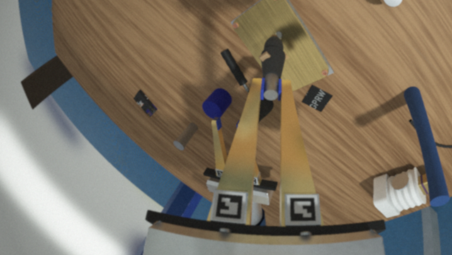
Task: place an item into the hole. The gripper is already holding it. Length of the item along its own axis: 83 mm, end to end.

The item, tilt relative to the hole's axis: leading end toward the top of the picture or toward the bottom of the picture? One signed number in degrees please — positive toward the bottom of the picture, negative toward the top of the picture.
-9

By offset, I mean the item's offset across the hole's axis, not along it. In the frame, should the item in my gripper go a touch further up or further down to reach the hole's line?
up

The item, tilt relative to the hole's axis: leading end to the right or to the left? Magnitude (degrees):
Left, 16°

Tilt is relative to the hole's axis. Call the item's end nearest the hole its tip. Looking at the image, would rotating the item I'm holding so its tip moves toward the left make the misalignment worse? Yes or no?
Yes

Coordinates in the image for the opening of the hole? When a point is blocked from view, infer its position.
[278, 35]

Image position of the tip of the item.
[274, 37]

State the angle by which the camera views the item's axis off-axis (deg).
29°

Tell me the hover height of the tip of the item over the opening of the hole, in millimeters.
2 mm

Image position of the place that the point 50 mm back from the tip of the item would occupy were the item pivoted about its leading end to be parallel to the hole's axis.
[255, 58]

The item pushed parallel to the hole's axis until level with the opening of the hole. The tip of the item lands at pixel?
[274, 37]
